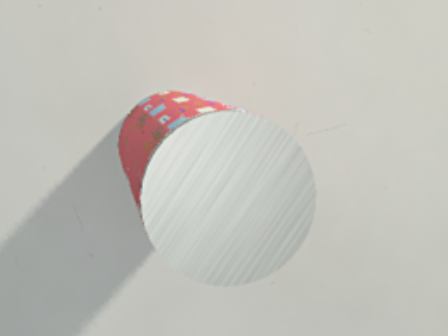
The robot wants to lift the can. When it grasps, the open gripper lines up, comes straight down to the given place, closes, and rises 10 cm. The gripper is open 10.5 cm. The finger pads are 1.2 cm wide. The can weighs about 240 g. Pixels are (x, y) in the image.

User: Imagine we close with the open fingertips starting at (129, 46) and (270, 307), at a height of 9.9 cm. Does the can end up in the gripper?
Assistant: Yes
